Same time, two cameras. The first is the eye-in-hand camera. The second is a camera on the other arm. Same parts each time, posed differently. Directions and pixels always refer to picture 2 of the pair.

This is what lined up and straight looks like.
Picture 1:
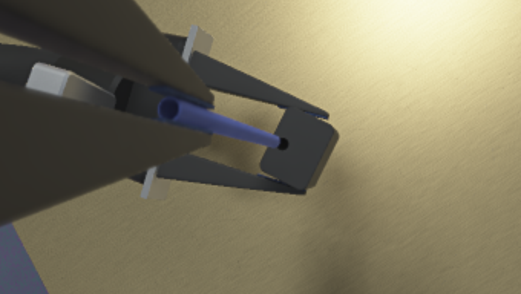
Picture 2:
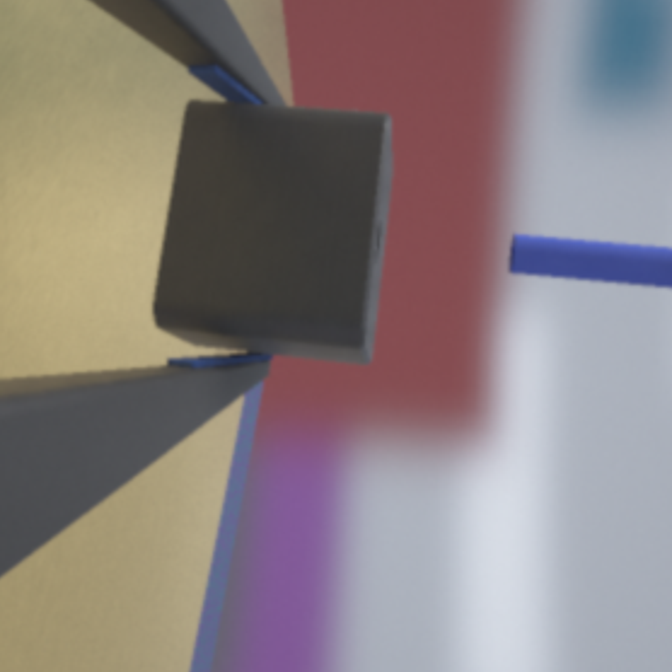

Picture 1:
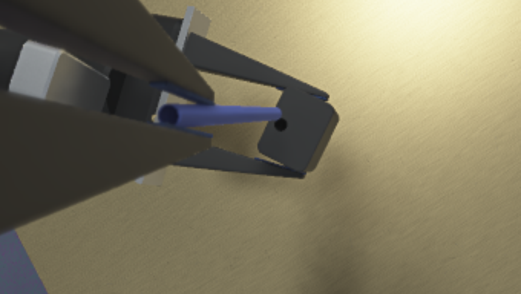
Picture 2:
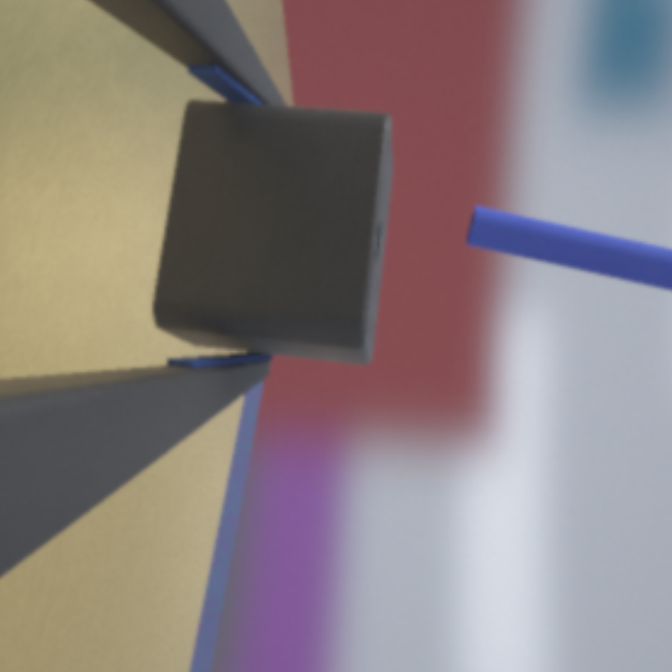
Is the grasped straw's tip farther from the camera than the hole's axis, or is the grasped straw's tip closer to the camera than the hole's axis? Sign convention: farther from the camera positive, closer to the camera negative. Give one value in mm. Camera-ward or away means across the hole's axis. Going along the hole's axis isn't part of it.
-0.4

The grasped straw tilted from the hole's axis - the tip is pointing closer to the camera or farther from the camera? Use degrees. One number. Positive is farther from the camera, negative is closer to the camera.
-1

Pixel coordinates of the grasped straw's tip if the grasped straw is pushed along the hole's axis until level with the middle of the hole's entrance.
[380, 217]

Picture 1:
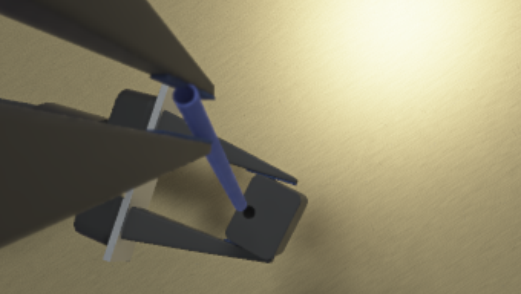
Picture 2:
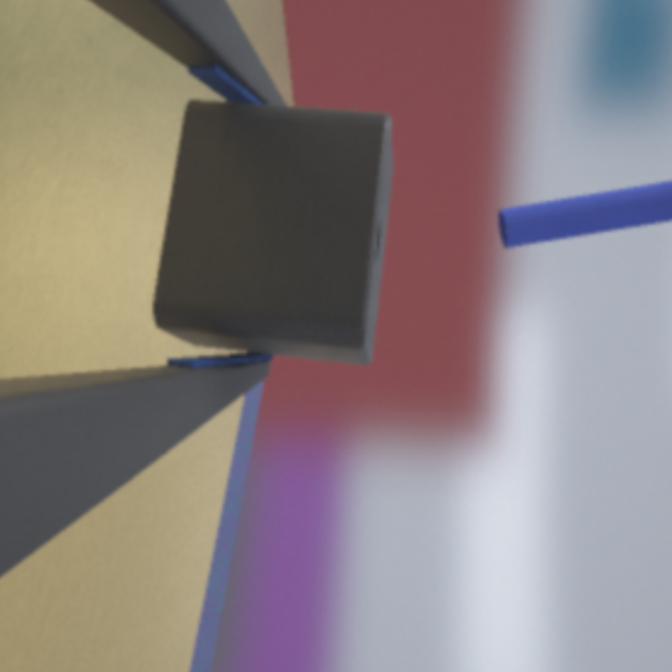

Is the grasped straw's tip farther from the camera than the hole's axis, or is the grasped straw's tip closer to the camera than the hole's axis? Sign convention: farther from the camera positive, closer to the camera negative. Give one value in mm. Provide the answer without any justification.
-0.2

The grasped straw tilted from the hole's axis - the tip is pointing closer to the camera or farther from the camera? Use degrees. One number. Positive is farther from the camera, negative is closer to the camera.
-5

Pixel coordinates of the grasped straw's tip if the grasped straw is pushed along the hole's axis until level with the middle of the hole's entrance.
[380, 218]

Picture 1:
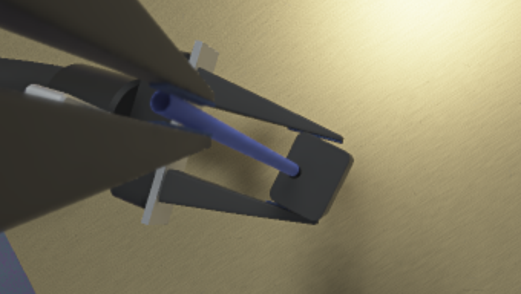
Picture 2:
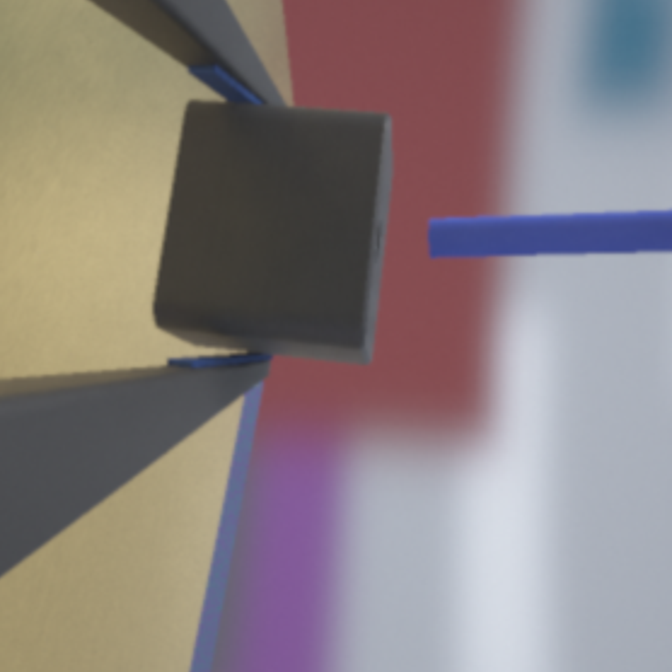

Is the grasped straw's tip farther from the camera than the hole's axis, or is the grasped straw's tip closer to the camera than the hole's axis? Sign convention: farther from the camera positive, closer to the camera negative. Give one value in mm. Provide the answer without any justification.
0.5

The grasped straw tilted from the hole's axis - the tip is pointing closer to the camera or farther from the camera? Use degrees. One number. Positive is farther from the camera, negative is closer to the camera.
7

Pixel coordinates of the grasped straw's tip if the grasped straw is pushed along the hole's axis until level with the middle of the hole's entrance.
[379, 233]
